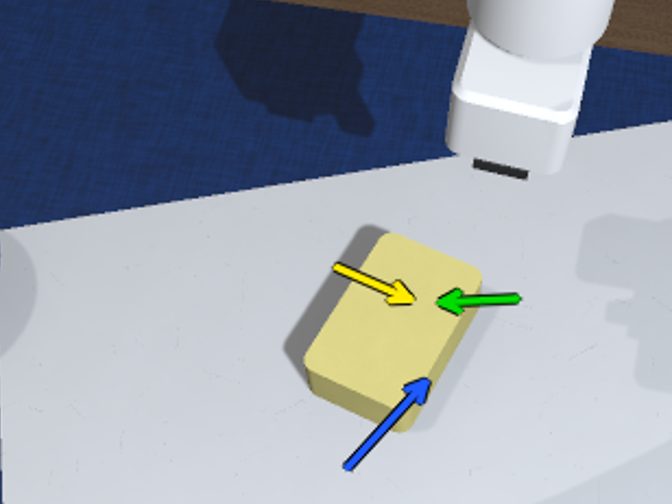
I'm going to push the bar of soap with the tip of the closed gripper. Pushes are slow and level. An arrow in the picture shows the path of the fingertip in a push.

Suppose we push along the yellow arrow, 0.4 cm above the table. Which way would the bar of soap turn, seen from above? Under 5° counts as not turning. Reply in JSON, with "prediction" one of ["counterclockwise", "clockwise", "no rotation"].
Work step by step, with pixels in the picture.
The push goes from (336, 267) to (409, 299).
In the picture, it goes mostly right.
The center of mass is at (395, 330). Projected to the push's height, it's at (396, 339).
The push's line passes above the center of mass.
Pushing right, above the center of mass, turns it clockwise.
Answer: {"prediction": "clockwise"}
